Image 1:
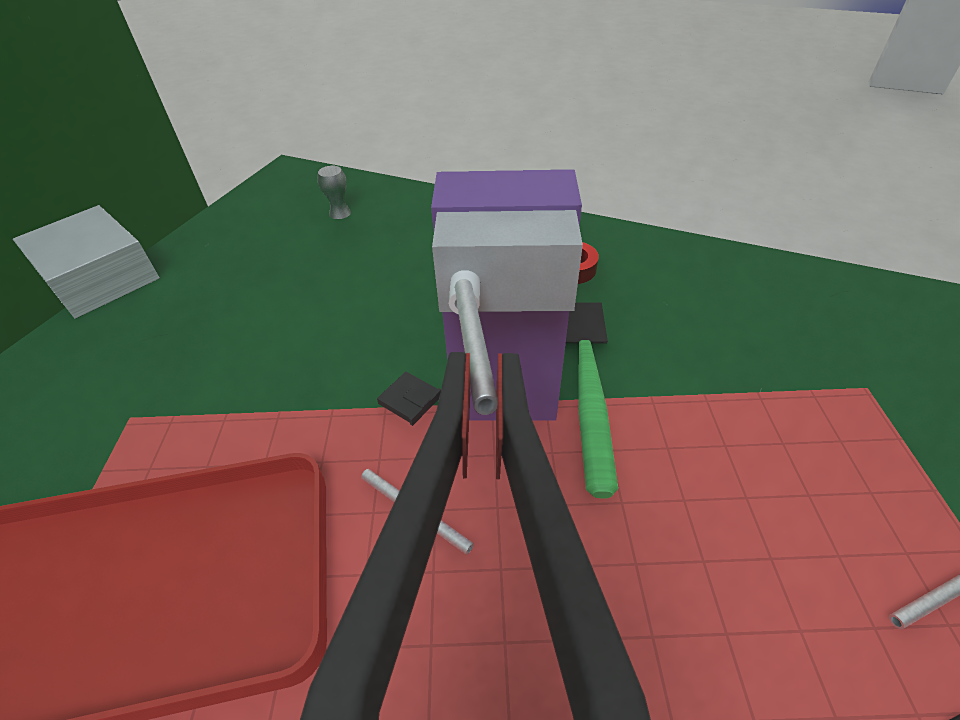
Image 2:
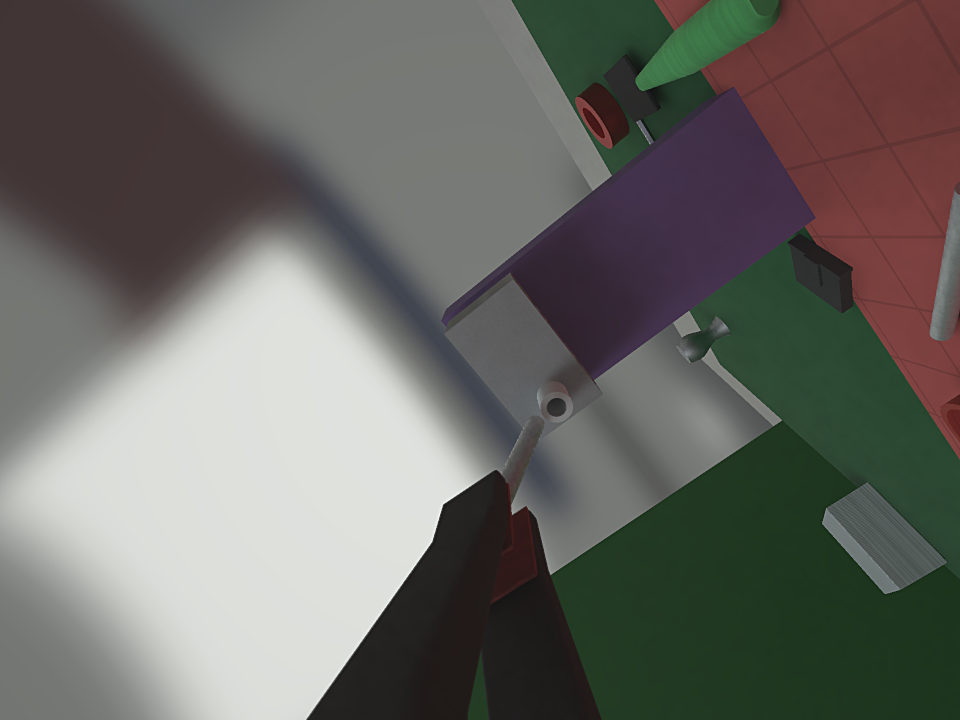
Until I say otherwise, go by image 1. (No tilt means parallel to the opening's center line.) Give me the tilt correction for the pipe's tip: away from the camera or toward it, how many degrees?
Toward the camera, 15°

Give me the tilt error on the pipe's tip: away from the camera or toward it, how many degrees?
Away from the camera, 15°

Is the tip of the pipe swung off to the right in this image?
No.

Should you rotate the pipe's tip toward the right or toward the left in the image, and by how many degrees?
Toward the right, 6°

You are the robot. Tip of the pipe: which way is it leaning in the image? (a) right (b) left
b

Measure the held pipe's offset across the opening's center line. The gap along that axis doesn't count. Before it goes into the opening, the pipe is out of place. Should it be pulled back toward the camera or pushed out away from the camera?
Pushed out

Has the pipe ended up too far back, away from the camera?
No

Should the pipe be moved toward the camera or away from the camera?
away from the camera

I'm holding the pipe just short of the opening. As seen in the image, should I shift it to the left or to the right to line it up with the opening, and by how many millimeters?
To the right, 1 mm

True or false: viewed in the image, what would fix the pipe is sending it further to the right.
True
